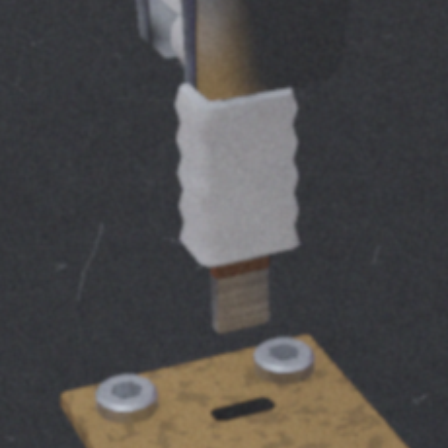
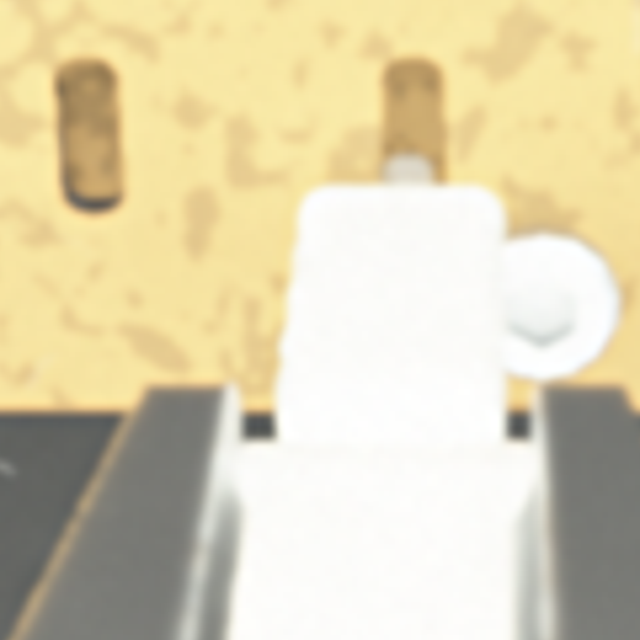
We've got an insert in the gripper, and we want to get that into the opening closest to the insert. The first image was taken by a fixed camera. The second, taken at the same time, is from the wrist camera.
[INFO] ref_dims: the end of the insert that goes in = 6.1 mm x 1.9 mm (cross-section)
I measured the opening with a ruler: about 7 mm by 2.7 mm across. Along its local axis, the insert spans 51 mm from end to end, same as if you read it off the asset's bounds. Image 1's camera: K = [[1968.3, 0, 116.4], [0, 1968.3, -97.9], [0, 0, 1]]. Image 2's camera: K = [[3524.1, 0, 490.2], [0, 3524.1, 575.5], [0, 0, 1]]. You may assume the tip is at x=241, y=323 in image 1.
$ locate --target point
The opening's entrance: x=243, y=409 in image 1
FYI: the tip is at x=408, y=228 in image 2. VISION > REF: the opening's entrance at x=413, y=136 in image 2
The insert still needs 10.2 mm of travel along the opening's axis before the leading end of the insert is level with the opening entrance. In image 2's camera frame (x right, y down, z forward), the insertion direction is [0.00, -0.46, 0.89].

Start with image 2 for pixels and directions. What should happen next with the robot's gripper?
It's lined up and straight, so guide it straight in.
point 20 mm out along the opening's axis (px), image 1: x=239, y=237
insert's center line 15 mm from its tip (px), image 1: x=238, y=191
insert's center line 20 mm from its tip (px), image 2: x=396, y=447
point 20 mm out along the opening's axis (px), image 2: x=403, y=327
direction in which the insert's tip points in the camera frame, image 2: [0.00, -0.46, 0.89]
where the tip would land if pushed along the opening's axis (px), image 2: x=413, y=137
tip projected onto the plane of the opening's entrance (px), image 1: x=243, y=409
